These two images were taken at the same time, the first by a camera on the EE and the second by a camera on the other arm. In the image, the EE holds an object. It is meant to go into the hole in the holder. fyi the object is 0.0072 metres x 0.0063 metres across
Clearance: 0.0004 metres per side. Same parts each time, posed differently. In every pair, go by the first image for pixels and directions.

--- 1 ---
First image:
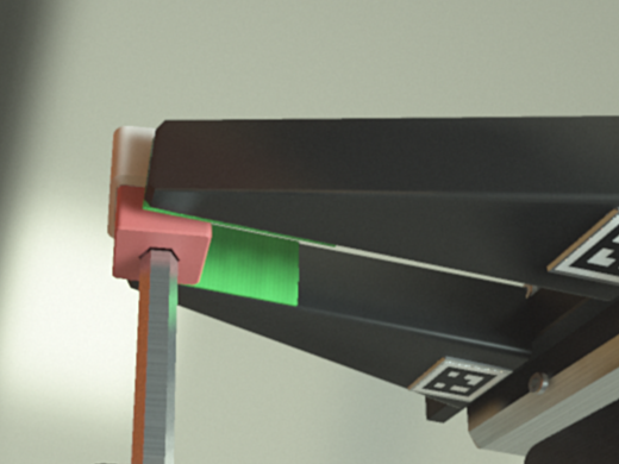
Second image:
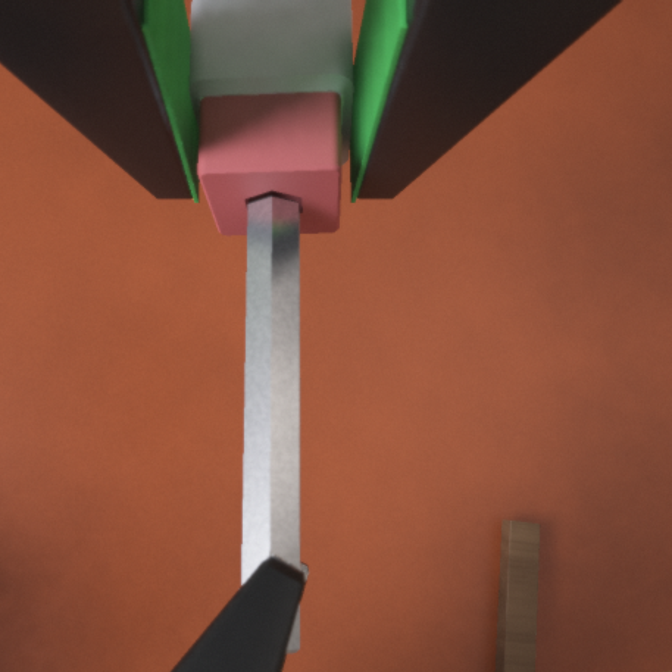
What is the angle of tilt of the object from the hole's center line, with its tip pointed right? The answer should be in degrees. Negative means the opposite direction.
0
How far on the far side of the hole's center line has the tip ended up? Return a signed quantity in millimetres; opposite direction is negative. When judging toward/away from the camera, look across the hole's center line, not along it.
0.0
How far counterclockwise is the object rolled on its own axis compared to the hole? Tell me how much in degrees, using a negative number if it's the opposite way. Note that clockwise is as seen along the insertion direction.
0
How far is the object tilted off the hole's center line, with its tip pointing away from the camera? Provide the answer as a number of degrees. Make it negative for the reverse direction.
0
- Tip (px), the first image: [159, 259]

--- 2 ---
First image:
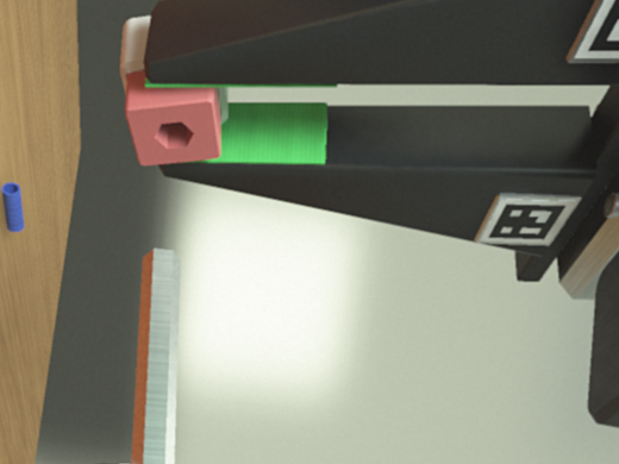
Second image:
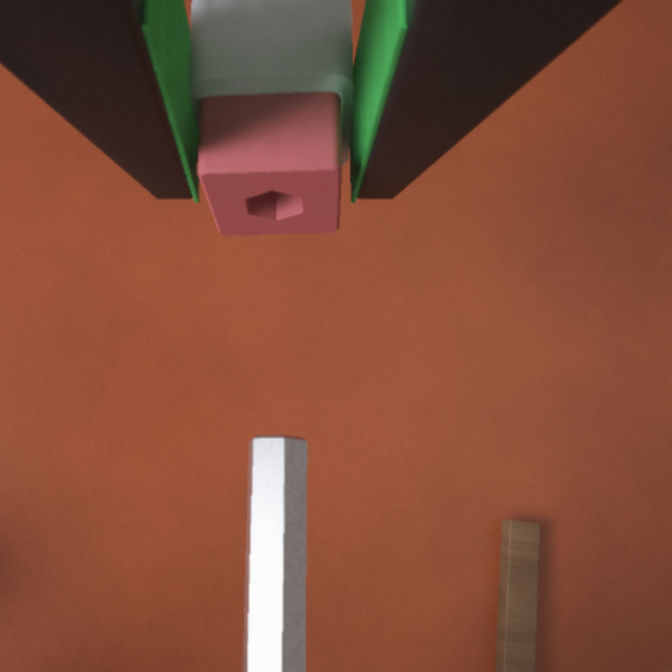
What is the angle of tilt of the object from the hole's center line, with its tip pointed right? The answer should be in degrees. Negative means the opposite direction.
0
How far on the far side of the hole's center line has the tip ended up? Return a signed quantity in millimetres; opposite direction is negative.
0.7
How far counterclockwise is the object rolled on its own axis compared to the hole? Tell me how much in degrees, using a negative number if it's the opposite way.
-16
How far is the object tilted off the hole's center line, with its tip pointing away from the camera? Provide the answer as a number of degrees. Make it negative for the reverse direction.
1
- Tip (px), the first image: [161, 257]

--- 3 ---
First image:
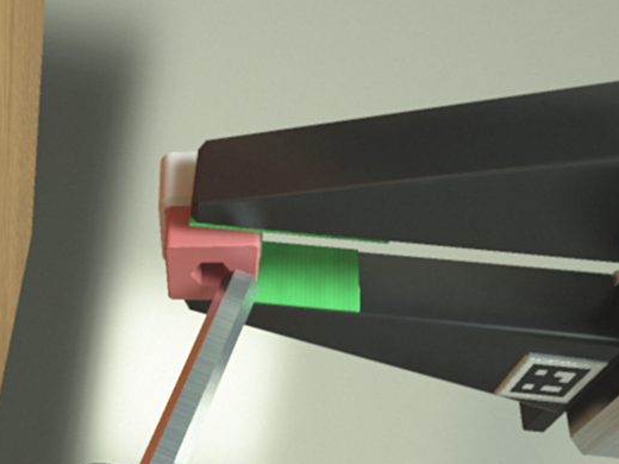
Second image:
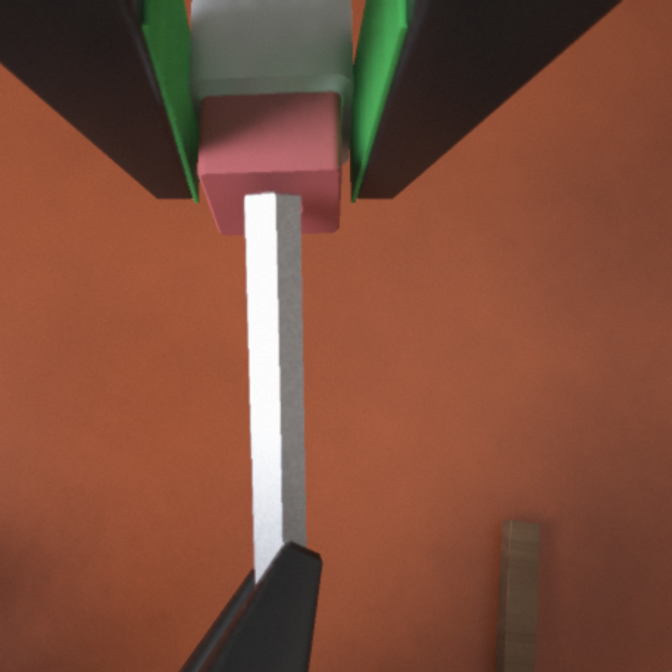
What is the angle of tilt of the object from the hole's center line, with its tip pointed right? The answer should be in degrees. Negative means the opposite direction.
20
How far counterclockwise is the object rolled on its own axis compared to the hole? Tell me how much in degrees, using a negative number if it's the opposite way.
-9
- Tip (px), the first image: [242, 280]

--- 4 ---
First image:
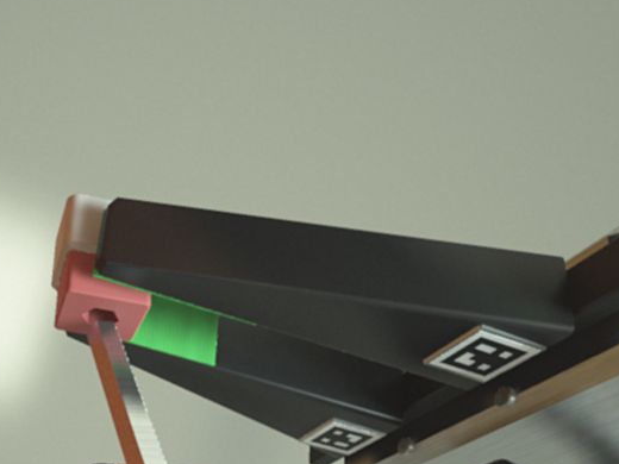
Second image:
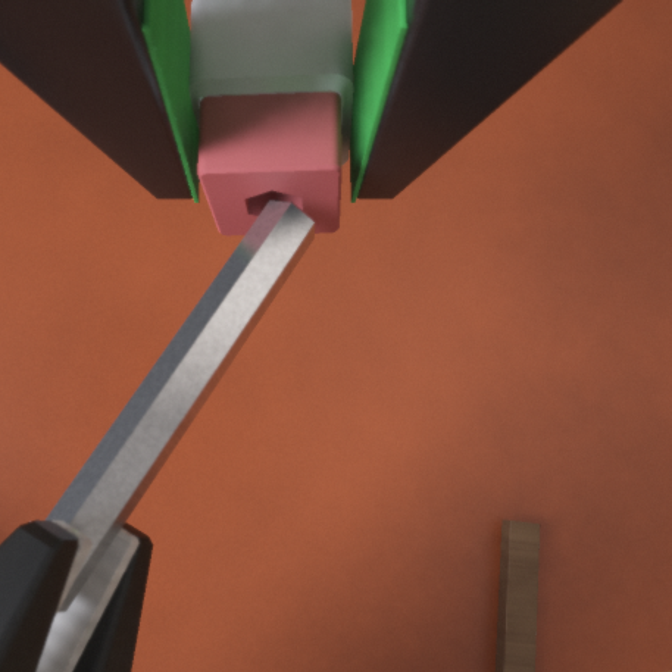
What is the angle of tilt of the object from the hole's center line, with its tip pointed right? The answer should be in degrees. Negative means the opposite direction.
-12
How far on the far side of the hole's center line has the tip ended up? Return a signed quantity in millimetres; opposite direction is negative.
2.7
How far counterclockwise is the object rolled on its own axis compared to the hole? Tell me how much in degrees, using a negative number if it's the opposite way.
1
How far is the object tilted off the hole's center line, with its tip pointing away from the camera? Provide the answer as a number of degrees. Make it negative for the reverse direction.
29
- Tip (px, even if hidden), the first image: [102, 332]
